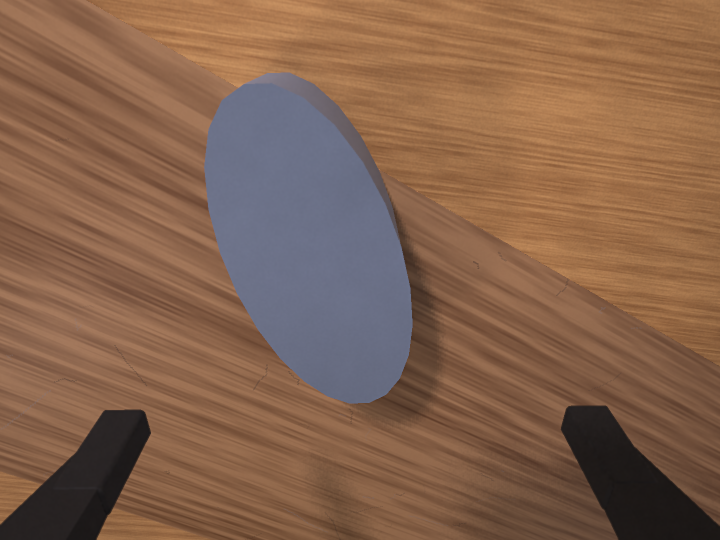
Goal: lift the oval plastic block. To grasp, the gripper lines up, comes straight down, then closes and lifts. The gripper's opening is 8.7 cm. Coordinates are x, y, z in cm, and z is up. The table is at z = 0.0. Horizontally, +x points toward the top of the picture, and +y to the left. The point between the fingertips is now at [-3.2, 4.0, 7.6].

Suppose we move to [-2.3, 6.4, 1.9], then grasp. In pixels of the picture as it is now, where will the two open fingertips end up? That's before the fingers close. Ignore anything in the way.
[135, 263] and [416, 262]

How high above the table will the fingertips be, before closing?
1.9 cm

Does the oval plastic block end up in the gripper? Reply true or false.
true
